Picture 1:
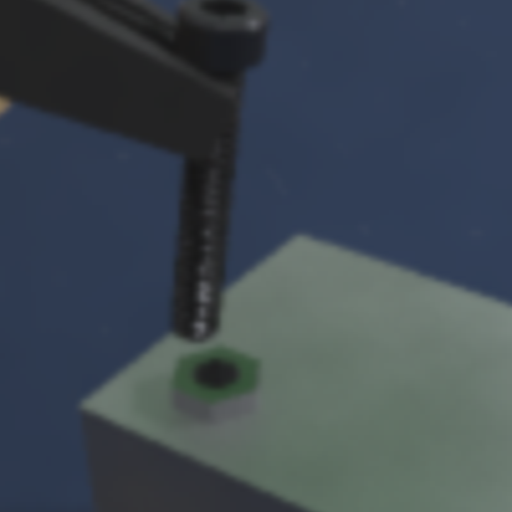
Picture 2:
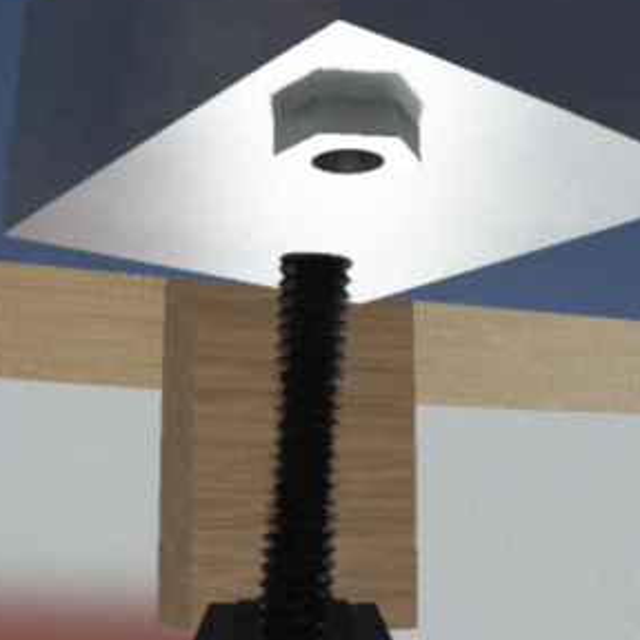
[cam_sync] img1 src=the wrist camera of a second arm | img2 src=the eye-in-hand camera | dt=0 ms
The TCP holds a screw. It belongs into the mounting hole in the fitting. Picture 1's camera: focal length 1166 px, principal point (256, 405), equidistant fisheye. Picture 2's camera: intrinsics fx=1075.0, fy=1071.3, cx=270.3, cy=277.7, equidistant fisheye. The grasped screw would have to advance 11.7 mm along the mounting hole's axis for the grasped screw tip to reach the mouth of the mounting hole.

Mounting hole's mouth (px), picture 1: (216, 373)
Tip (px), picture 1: (194, 328)
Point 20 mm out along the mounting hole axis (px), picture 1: (211, 272)
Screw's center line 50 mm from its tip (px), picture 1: (220, 39)
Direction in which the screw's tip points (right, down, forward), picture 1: [-0.10, 0.75, 0.66]
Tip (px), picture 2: (316, 257)
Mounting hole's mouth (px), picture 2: (347, 161)
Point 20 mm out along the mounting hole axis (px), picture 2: (350, 343)
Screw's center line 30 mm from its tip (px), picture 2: (298, 553)
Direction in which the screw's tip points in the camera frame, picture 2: [0.06, -0.99, 0.15]
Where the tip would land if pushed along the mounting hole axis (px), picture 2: (315, 151)
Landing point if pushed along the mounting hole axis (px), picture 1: (198, 387)
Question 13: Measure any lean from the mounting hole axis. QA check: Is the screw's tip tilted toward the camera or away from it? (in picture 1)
The tip is tilted 3° away from the camera.
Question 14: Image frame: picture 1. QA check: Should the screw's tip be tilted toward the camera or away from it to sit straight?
The tip should be tilted 3° toward the camera.
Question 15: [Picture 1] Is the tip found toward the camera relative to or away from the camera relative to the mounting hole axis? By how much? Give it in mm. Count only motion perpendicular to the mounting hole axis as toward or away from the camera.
Toward, 3.4 mm
